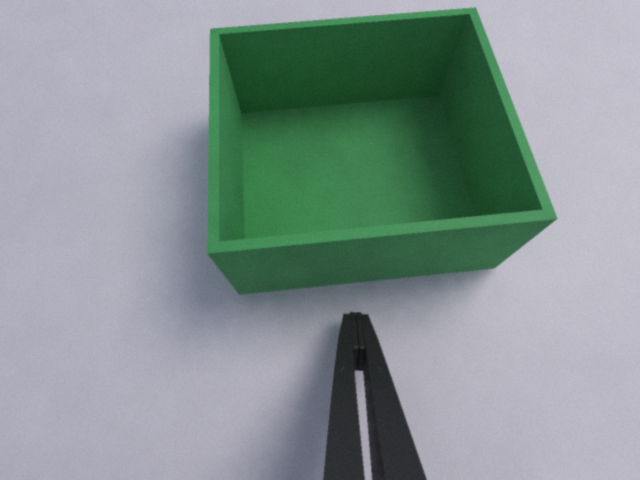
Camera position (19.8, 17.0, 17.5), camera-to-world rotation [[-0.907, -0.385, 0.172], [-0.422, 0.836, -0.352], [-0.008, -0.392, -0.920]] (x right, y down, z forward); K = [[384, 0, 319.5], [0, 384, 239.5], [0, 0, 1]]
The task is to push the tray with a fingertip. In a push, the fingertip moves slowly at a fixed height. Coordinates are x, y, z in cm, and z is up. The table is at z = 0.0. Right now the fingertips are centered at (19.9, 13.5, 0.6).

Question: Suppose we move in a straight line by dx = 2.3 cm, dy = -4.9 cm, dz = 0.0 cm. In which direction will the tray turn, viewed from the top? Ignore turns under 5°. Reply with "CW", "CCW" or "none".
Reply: none

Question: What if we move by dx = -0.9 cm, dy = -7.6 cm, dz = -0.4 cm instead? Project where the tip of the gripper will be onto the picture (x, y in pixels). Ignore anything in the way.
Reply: (427, 196)
